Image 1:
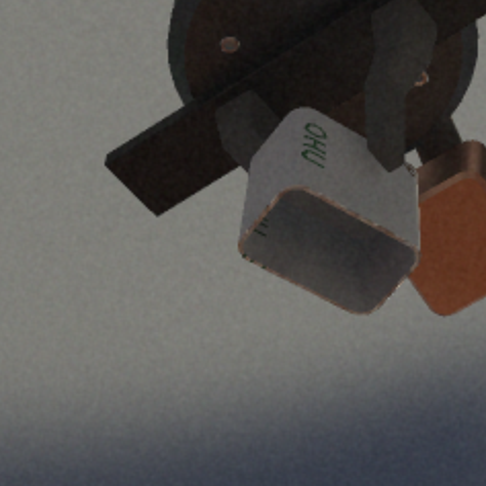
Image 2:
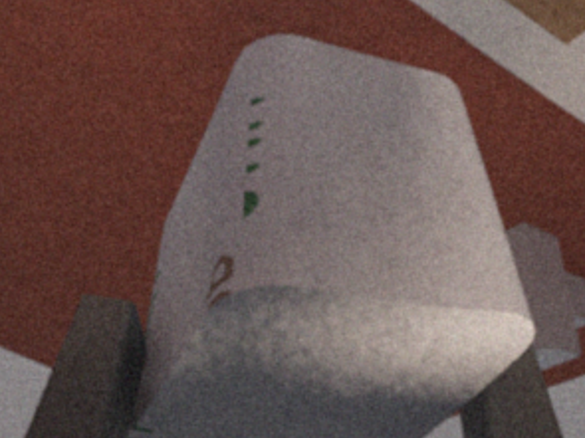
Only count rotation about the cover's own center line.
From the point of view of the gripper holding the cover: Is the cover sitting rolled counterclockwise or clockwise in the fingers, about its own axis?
clockwise

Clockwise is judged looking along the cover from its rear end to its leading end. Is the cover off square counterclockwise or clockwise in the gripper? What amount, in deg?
19.9 deg clockwise
